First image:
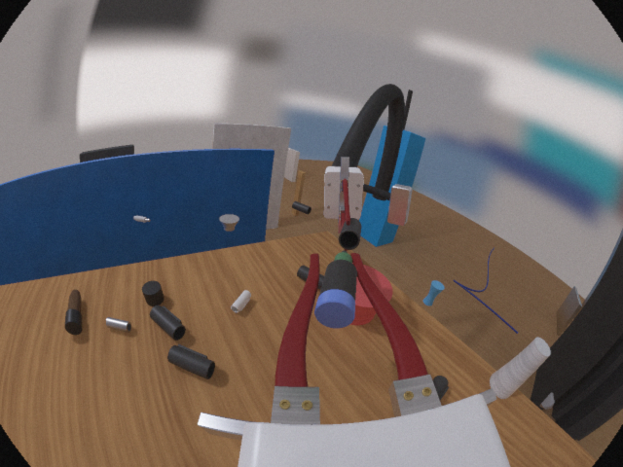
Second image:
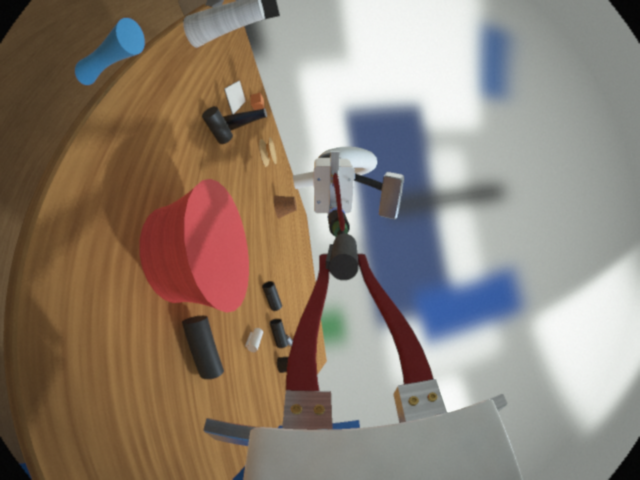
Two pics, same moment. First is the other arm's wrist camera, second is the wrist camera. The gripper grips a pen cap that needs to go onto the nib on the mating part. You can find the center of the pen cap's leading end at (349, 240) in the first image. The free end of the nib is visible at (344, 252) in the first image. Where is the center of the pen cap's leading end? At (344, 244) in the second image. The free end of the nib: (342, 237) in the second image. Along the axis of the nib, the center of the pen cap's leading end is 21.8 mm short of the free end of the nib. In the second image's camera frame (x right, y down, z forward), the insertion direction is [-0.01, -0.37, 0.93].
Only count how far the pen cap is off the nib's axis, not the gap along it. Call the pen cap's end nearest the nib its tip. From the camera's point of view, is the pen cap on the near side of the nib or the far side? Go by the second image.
The near side.

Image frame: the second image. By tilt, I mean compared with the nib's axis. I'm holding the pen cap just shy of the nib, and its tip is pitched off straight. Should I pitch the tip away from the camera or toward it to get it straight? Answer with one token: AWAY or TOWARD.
TOWARD

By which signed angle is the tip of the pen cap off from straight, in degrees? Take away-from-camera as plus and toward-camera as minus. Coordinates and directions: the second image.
+4°

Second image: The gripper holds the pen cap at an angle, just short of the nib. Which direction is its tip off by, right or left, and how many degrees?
Right, 6 degrees
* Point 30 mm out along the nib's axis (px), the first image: (346, 235)
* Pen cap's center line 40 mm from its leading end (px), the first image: (352, 226)
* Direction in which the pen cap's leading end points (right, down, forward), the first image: [-0.24, 0.31, -0.92]
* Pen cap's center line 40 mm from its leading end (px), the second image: (343, 266)
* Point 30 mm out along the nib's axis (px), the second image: (345, 251)
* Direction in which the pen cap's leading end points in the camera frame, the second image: [0.12, -0.33, 0.94]
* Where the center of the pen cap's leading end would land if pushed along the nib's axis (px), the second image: (342, 234)
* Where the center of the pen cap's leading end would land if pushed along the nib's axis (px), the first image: (347, 252)
